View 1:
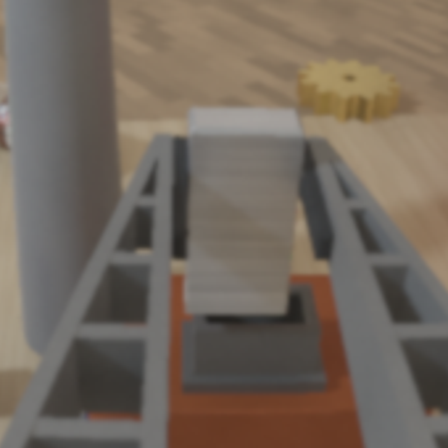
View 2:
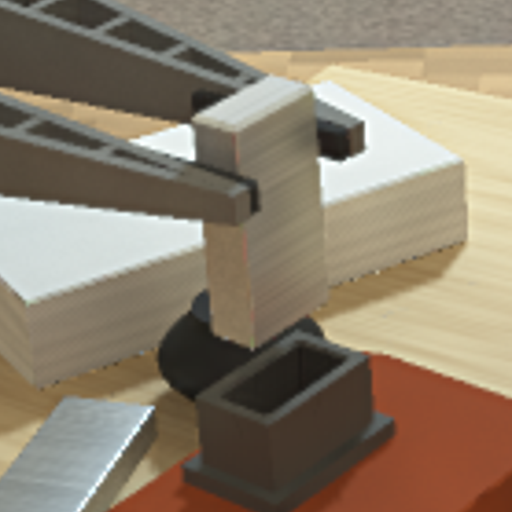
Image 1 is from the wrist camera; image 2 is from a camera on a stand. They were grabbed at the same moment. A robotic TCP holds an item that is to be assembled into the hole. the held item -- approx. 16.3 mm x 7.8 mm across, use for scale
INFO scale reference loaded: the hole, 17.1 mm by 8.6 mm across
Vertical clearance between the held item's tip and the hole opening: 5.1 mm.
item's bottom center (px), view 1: (234, 302)
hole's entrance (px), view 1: (255, 306)
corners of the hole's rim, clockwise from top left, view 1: (206, 290), (300, 291), (307, 322), (207, 322)
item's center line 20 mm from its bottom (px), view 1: (241, 199)
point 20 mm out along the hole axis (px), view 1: (264, 209)
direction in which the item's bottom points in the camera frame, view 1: [-0.02, 0.86, 0.51]
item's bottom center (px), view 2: (272, 320)
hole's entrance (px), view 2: (283, 376)
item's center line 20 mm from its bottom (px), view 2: (260, 191)
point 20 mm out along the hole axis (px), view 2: (272, 246)
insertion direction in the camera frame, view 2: [0.08, 0.91, 0.40]
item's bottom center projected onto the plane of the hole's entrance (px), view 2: (275, 352)
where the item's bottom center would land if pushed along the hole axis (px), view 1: (232, 325)
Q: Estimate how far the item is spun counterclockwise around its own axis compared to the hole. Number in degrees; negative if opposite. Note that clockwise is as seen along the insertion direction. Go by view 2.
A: 0
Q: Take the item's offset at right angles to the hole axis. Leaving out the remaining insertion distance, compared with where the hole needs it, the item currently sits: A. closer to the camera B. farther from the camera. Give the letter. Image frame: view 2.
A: B
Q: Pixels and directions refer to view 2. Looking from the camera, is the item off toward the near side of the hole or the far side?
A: Far side
